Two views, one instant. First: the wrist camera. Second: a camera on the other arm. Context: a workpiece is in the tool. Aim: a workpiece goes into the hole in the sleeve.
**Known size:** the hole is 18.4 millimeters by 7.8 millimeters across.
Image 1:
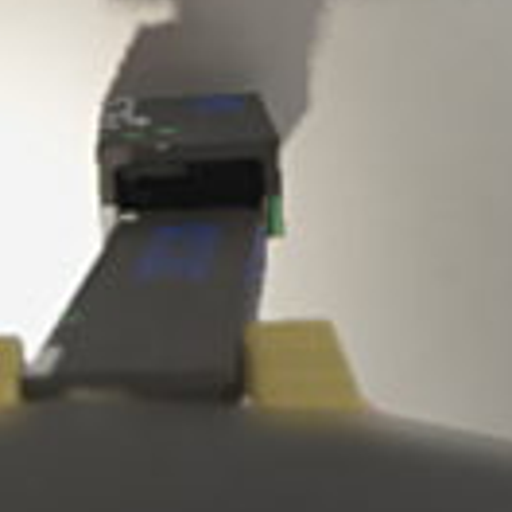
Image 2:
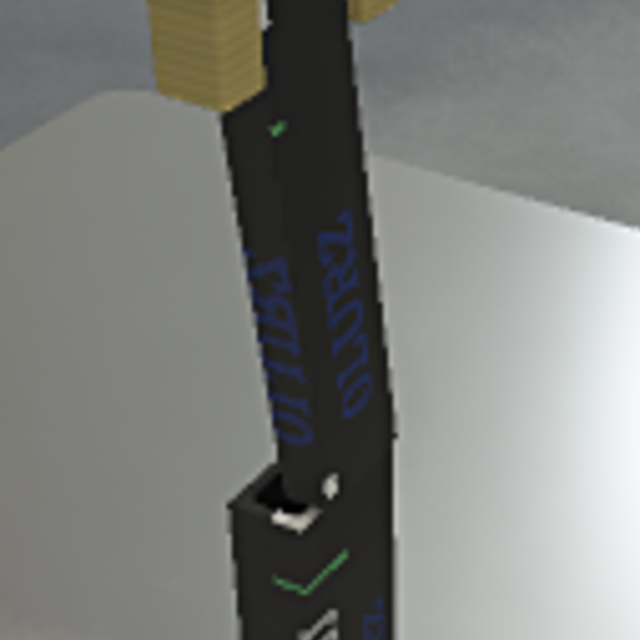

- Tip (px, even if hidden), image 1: (193, 239)
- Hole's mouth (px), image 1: (189, 194)
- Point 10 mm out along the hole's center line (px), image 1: (191, 210)
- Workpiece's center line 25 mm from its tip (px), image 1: (177, 282)
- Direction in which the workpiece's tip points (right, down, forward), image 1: [0.11, -0.21, 0.97]
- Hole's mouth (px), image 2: (311, 474)
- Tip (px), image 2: (342, 472)
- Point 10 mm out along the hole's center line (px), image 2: (308, 414)
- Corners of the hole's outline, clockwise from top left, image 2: (250, 499), (324, 433), (370, 449), (298, 517)
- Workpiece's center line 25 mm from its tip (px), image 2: (321, 322)
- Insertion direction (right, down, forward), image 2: [0.00, 0.75, 0.66]
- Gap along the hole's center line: 2 mm
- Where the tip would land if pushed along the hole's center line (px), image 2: (343, 485)
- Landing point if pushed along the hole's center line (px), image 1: (192, 235)
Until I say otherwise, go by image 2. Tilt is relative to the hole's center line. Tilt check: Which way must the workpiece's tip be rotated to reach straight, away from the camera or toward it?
The tip must be rotated 4° toward the camera.
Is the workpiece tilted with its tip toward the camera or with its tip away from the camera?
It's tilted 4° with its tip away from the camera.
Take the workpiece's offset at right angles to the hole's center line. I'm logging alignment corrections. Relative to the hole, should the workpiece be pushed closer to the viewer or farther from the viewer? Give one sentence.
It should be pushed farther from the viewer.
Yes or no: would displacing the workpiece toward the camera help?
No
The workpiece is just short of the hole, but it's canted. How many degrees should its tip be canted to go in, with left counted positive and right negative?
+5°
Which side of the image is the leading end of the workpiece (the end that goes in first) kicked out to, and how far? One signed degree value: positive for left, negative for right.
-5°
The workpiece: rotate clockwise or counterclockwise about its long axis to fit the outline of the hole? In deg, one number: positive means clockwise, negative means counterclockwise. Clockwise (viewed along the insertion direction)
-1
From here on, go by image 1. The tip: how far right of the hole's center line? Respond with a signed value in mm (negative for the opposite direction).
0
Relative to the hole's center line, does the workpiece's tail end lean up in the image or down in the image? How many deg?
1° up
